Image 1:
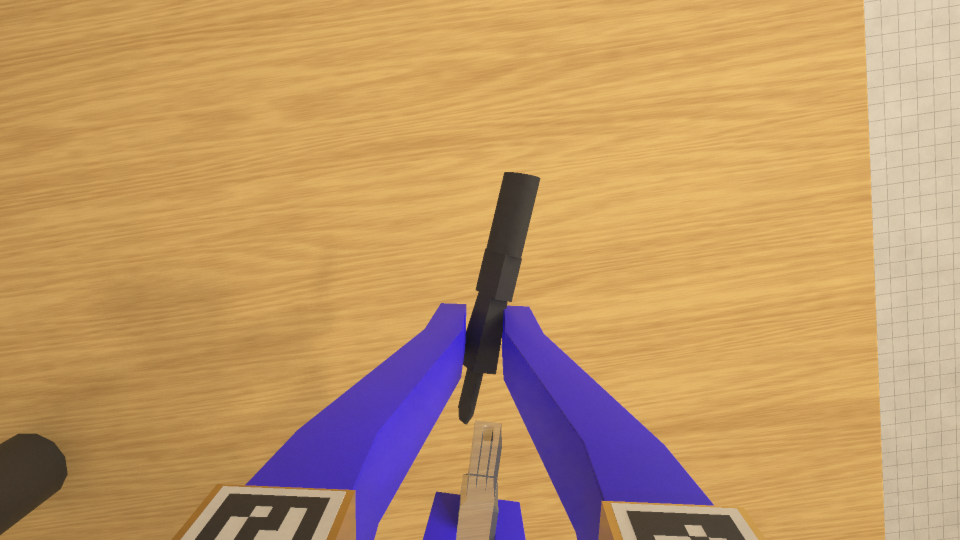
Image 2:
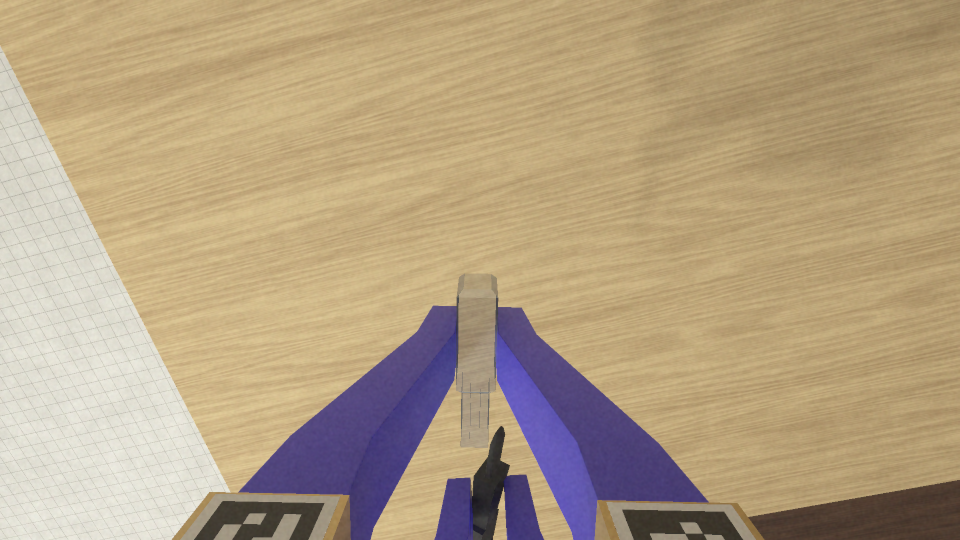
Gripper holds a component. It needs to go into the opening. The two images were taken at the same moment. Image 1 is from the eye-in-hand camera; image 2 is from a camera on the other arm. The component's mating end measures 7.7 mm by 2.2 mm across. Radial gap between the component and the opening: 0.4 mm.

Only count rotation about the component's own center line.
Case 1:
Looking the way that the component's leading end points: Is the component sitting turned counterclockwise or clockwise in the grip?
Counterclockwise
